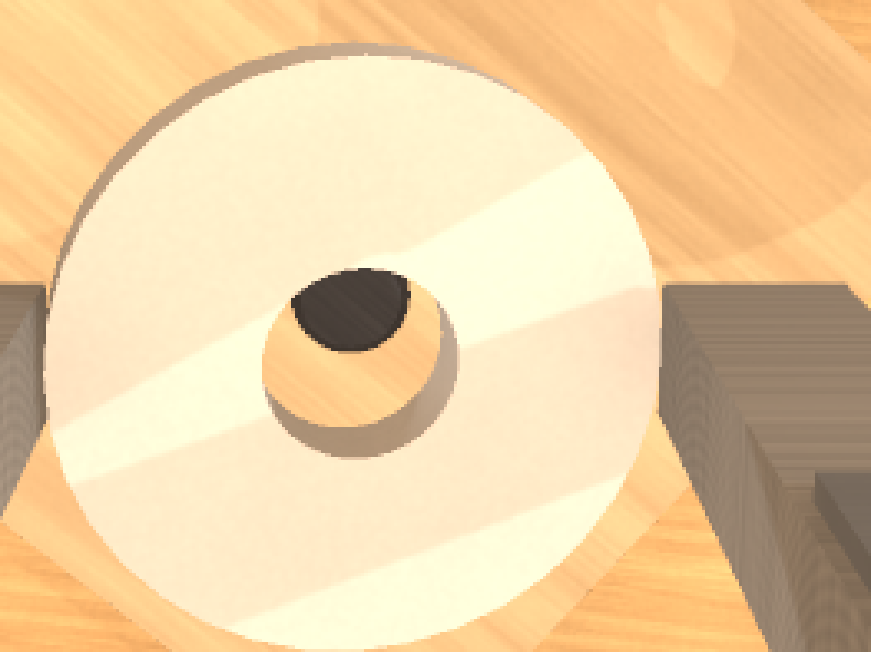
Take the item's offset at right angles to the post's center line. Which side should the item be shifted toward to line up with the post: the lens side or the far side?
the lens side

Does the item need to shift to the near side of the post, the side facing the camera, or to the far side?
near

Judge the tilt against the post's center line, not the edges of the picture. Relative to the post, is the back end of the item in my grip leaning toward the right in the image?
Yes
